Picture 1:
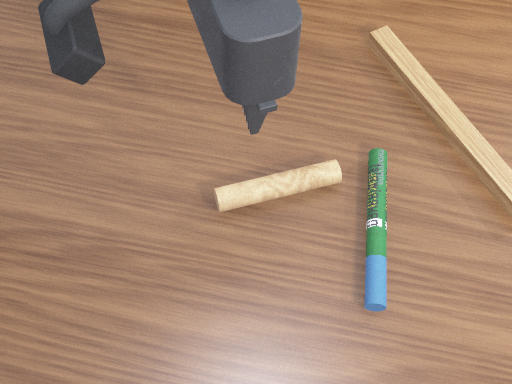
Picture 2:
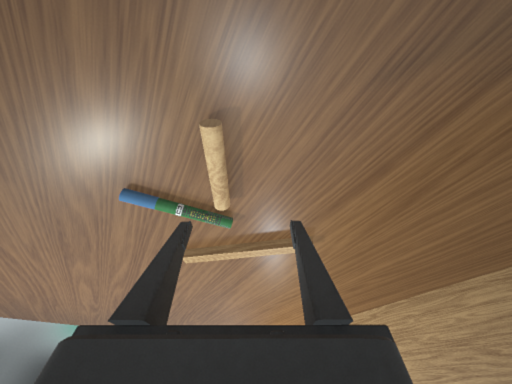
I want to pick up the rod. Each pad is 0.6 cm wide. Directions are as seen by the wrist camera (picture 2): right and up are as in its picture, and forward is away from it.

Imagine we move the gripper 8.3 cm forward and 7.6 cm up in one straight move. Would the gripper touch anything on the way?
Yes.

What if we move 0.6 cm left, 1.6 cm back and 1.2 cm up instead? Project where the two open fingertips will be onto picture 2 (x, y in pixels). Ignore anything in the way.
(170, 206) and (284, 205)

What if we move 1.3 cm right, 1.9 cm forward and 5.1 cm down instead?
(219, 288) and (303, 287)

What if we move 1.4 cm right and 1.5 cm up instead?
(213, 199) and (312, 198)

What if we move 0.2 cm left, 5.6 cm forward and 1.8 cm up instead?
(210, 194) and (276, 193)
